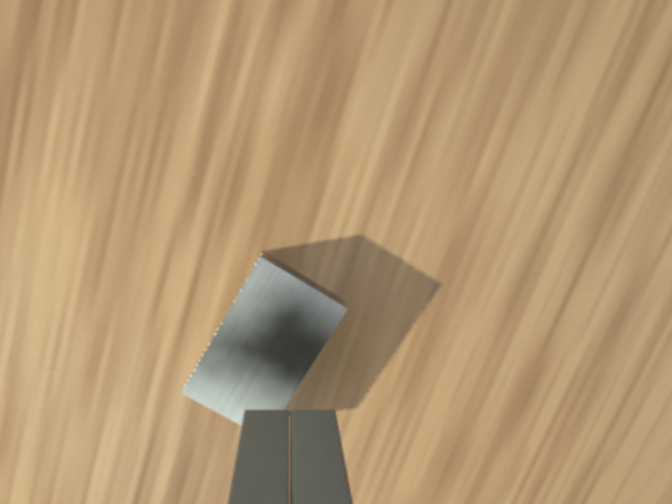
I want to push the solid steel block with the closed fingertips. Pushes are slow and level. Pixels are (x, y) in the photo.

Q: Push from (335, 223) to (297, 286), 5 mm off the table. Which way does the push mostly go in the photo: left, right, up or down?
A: down

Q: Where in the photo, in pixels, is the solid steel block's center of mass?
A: (263, 344)

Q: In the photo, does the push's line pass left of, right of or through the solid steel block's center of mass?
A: Through it

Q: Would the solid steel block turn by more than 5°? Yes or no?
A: No
